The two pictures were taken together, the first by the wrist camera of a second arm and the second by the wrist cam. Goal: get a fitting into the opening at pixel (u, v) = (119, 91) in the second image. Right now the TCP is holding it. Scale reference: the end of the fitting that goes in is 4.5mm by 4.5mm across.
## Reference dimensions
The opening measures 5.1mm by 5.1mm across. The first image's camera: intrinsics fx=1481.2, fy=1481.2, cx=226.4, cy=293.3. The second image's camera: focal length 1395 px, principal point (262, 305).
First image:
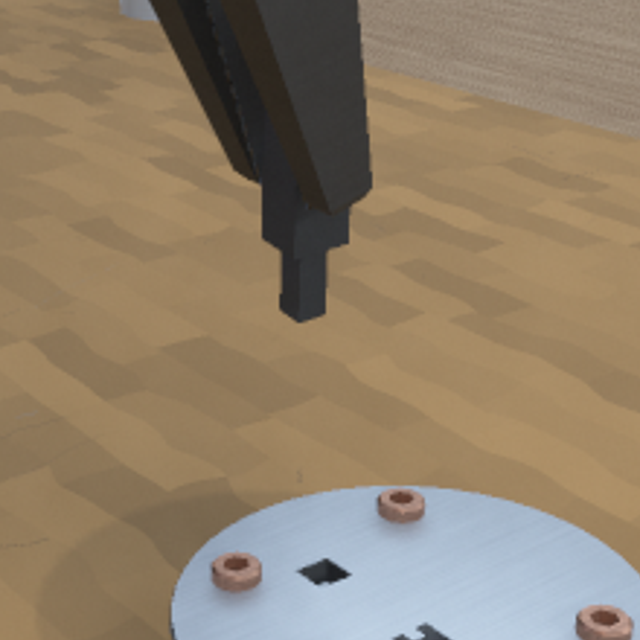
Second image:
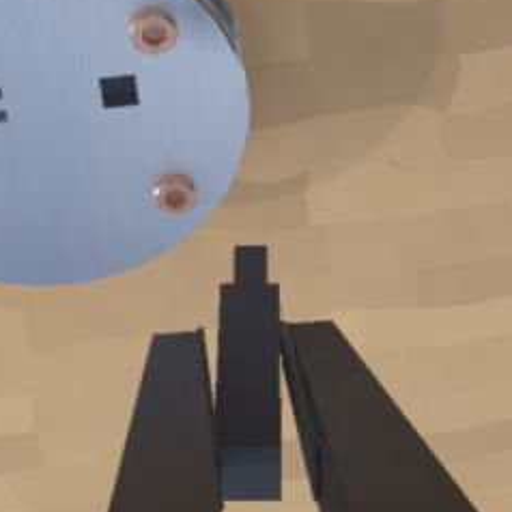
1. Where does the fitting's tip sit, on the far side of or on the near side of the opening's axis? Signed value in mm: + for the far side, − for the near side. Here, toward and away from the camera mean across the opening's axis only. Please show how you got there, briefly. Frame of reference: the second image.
The second image: tip at (251, 257), opening at (119, 91)
The first image: tip at (302, 313), opening at (324, 572)
Let g be the gap along the axis, d the offset away from the second image's camera, and s the offset to the right in the second image
s ≈ 15.9 mm
In the second image it looks 22.5 mm out along the axis: 0.55 g + 0.83 d - 0.06 s = 22.5
In the first image it looks 34.8 mm out along the axis: 0.85 g + 0.33 d + 0.42 s = 34.8
Solving: g = 29.8 mm, d = 8.5 mm
So: 8.5
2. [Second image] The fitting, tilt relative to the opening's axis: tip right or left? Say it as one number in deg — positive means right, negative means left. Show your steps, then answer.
Tip at (251, 257)
30 mm back along its center line: (249, 414)
If it were straight, that would be at (276, 421)
The difference has a component of 26.4 px left
At about 8.51 px/mm, that's 26.4 / 8.51 = 3.1 mm
Its rear end leans asin(3.1 / 30) = 6° that way, so its tip points right
So: 6
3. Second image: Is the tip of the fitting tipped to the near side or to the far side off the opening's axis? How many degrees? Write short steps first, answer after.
If it were straight, the fitting would be seen about 40° from end-on
It's seen about 38° from end-on
Its rear end leans 40 - 38 = 2° to the near side, so its tip points to the far side
So: 2 deg to the far side
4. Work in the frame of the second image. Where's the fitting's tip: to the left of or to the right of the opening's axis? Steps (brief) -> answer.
Tip at (251, 257), opening at (119, 91)
Gap along the axis ≈ 30.0 mm
Pushed straight in, it lands at (231, 129)
Its miss has a component of 108.2 px right
Scale that way ≈ 6.8 px/mm
Offset = 108.2 / 6.8 = 15.9 mm
So: right
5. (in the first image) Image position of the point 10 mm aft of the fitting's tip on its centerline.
(304, 247)
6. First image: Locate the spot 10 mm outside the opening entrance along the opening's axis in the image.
(324, 506)
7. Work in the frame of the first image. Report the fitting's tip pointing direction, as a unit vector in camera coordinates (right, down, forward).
[0.00, 0.88, 0.47]
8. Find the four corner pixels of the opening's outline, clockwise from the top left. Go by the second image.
(99, 78), (134, 75), (138, 104), (104, 108)
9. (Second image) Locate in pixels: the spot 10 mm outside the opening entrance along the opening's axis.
(121, 131)
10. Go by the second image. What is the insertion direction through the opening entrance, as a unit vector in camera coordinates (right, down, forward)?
[-0.10, -0.67, 0.74]
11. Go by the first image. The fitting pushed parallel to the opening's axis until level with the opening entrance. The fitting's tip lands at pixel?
(302, 505)
